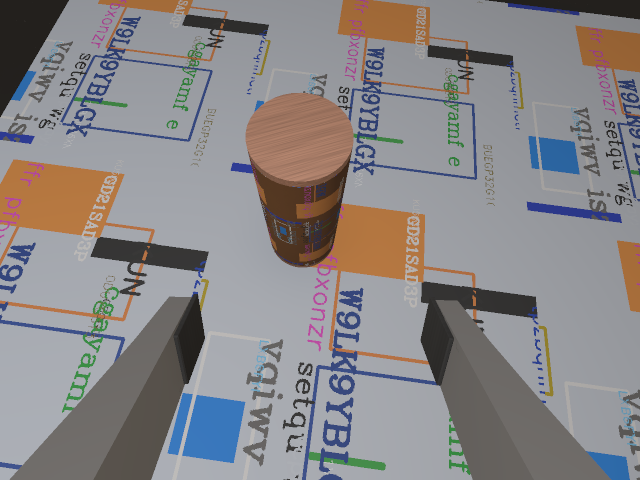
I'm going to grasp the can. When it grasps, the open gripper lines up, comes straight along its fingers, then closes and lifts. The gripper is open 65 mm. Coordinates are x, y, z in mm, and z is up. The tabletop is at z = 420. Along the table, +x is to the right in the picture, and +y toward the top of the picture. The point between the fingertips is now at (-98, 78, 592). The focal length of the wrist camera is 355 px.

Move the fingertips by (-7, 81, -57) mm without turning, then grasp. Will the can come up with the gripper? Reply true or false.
true
